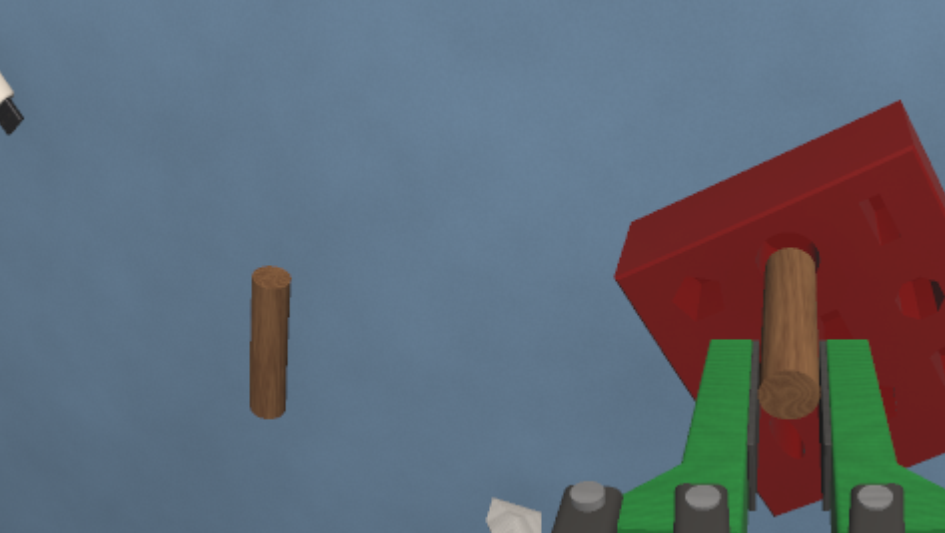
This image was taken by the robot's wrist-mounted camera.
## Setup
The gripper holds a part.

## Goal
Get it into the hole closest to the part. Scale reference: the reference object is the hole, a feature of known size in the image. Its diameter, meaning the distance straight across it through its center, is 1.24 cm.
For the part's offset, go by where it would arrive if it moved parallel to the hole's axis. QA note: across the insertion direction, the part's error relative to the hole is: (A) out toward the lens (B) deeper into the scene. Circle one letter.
B
